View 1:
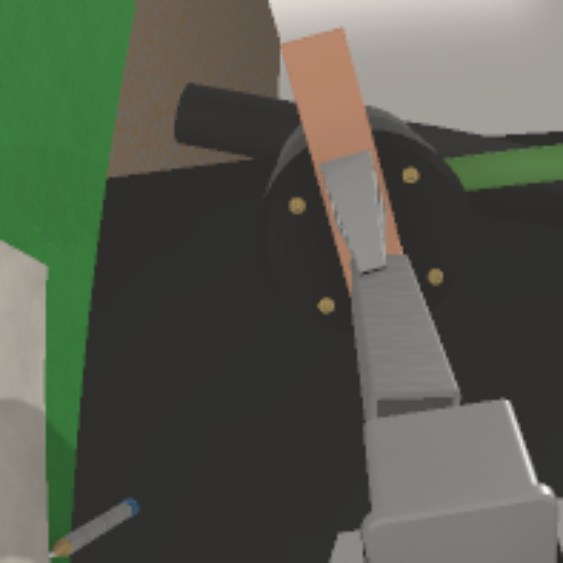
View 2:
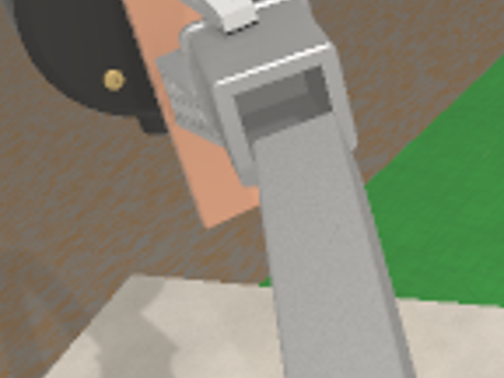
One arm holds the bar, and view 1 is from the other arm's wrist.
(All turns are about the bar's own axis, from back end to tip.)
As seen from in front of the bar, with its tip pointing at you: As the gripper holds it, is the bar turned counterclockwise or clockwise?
clockwise
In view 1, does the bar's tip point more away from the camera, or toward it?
toward
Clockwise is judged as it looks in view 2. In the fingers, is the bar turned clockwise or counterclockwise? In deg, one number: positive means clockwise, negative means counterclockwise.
-14
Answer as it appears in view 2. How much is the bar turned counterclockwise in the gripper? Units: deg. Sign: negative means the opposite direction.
14
